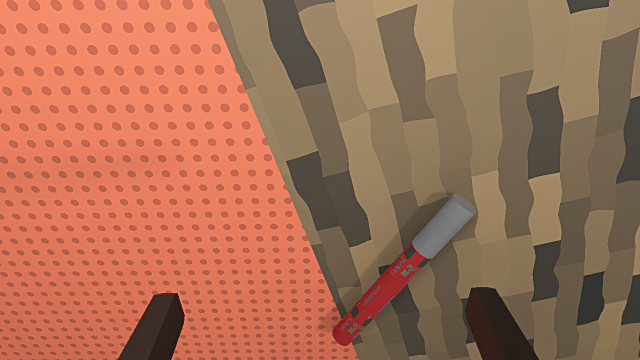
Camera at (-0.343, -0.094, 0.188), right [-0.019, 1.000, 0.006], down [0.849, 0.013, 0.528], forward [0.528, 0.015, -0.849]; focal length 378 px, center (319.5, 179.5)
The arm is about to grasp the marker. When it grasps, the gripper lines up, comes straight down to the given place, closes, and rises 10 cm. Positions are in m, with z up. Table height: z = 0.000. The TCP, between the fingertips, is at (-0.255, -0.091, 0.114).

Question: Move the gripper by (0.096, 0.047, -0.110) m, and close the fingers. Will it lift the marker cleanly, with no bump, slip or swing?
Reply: Yes.
